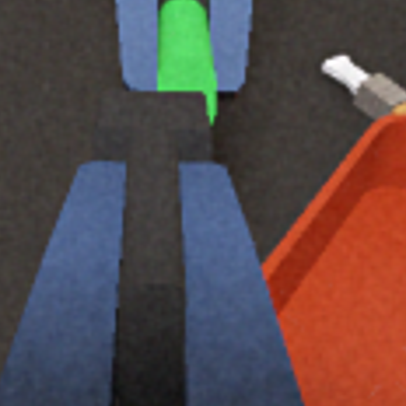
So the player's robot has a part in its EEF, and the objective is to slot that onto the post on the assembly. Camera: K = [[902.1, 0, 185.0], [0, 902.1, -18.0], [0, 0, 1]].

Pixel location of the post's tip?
(186, 96)
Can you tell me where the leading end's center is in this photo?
(151, 153)
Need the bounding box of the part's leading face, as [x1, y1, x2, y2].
[99, 88, 206, 215]
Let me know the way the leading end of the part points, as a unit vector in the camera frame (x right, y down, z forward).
[-0.03, -0.29, 0.96]
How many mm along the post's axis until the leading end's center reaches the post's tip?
14.1 mm
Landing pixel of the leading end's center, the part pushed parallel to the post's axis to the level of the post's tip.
(152, 108)
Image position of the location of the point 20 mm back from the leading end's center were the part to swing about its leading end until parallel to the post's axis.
(150, 238)
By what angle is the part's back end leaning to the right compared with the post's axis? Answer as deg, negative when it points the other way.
0
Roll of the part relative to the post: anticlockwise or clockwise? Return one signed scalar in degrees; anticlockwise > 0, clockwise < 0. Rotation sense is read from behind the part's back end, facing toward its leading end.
0
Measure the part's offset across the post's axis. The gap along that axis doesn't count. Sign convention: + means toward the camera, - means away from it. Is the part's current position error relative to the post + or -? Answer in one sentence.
The error is -.
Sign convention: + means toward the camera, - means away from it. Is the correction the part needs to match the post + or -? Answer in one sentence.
The correction is +.
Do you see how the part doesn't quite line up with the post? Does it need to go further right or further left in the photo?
It needs to go further right.
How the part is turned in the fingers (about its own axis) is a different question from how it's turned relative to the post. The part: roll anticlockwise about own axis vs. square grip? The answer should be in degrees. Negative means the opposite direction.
0
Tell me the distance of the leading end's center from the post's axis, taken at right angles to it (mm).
5.3
